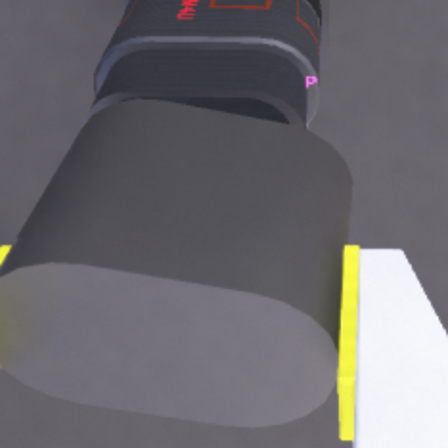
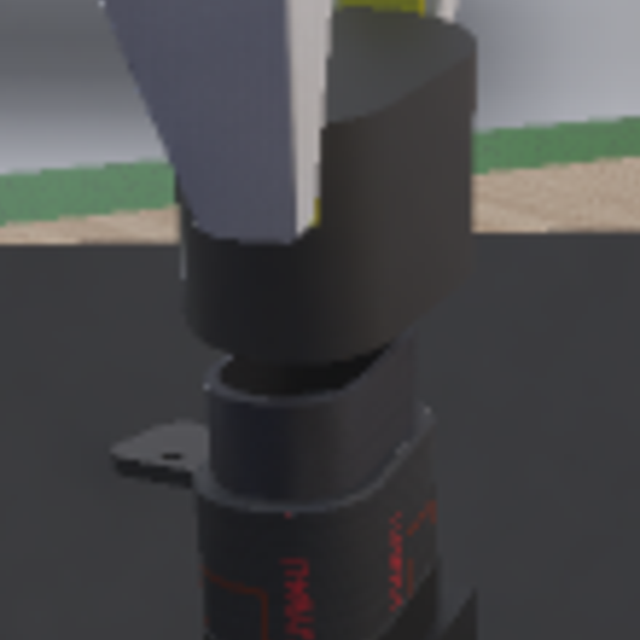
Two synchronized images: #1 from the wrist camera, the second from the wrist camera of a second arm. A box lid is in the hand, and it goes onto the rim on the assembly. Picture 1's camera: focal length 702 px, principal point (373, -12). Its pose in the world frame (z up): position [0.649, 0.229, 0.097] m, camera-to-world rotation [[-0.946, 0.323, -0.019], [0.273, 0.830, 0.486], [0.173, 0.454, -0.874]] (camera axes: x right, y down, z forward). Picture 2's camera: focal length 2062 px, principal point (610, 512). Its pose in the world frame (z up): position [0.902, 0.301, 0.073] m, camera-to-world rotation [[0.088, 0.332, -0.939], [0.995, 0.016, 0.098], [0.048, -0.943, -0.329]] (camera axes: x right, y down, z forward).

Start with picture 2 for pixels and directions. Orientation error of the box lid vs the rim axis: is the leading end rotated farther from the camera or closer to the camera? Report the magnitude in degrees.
Farther, 5 deg
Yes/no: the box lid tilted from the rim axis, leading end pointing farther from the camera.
Yes
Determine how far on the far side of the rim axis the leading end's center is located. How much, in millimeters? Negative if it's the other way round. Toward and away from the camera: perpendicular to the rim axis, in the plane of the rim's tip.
2.8
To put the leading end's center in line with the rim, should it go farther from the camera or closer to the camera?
Closer
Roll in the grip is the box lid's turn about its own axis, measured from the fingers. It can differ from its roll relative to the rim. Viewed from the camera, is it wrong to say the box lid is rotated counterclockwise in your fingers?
Yes
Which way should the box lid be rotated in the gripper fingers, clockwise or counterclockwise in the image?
Counterclockwise
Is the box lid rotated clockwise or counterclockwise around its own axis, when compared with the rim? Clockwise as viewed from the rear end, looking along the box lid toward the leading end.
Clockwise
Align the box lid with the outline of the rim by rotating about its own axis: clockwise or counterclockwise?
Counterclockwise
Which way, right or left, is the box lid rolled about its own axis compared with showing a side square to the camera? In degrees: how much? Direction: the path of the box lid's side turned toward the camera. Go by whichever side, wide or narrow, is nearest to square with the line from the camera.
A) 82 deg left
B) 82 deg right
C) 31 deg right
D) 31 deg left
D
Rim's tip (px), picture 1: (196, 139)
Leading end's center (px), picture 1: (216, 176)
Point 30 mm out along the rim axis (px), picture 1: (150, 320)
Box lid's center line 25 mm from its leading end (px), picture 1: (163, 342)
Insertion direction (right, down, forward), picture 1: [-0.06, -0.46, 0.89]
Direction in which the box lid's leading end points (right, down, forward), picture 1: [0.03, -0.49, 0.87]
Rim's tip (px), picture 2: (313, 350)
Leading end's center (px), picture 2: (335, 289)
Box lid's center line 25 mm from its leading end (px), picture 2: (327, 71)
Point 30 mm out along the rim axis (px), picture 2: (300, 81)
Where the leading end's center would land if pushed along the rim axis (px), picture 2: (337, 340)
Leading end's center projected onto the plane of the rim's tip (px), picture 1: (221, 148)
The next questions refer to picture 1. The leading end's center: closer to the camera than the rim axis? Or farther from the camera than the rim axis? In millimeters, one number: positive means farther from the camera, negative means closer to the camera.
0.7
